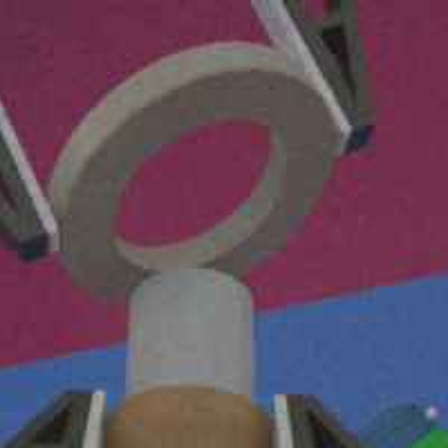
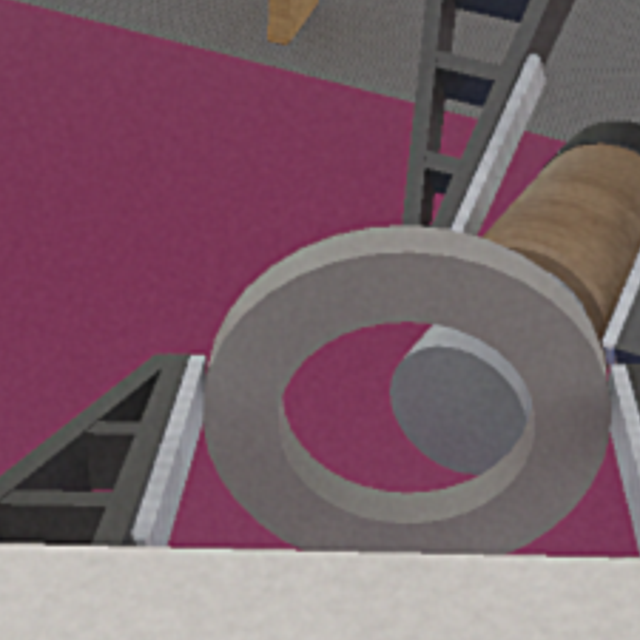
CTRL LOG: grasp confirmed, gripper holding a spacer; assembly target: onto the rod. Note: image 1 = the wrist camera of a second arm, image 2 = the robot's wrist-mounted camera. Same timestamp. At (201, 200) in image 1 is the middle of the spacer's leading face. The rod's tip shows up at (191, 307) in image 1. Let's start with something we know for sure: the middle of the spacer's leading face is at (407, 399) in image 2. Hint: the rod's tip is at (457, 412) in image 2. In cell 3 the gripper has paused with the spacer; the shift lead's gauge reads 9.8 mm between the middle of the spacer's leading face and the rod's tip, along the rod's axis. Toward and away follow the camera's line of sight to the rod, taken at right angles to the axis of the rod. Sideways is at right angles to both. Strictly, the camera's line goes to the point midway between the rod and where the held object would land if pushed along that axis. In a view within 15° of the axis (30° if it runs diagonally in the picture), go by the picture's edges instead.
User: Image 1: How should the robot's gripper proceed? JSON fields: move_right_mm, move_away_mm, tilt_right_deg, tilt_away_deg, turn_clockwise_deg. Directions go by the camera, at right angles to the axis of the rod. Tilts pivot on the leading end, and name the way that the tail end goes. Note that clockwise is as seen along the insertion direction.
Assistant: {"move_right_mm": -0.8, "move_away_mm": 7.7, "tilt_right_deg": 26, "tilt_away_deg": -1, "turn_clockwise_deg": 0}
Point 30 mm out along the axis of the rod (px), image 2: (306, 602)
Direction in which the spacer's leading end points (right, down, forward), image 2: [0.01, -0.69, 0.73]
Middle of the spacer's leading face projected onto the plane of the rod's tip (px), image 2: (453, 344)
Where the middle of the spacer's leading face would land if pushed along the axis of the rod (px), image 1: (199, 266)
